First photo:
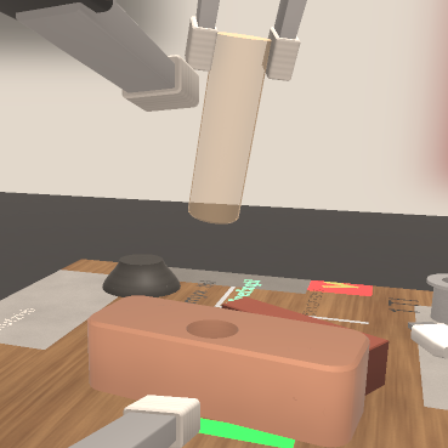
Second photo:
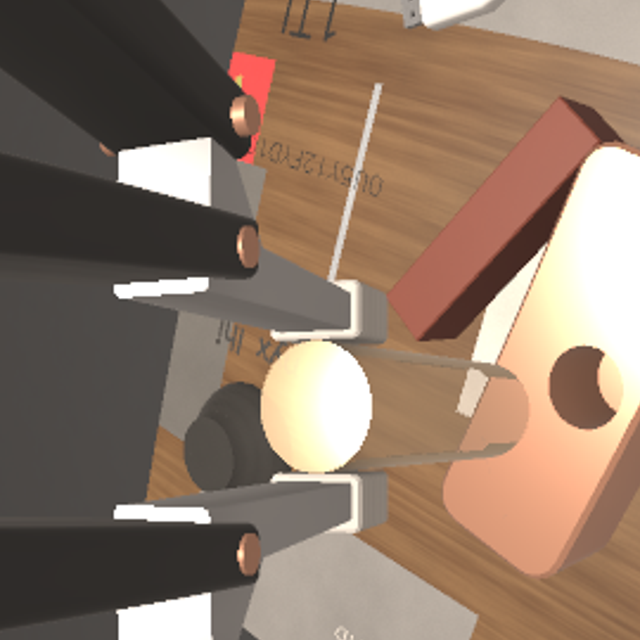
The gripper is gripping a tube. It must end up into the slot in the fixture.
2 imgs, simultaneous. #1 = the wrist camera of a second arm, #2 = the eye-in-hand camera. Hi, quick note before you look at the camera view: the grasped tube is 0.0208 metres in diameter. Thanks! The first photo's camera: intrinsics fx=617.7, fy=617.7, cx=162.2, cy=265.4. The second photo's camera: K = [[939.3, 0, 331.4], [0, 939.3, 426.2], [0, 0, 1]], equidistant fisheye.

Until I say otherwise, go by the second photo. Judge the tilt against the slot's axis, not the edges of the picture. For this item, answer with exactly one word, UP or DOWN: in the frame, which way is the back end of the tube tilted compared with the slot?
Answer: UP
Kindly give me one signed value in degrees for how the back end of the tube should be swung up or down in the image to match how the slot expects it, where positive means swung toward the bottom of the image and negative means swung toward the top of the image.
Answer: +5°
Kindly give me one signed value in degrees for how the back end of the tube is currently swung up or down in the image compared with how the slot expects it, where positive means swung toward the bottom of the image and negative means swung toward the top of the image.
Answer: -5°
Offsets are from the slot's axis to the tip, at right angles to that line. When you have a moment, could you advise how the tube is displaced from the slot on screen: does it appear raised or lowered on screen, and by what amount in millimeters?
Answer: Lowered, 1 mm
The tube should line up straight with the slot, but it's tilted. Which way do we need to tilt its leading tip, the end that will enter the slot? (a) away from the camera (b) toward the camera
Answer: b
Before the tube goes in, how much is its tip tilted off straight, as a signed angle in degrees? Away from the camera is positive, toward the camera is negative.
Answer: +11°
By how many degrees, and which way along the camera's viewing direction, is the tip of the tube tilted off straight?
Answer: 11° away from the camera
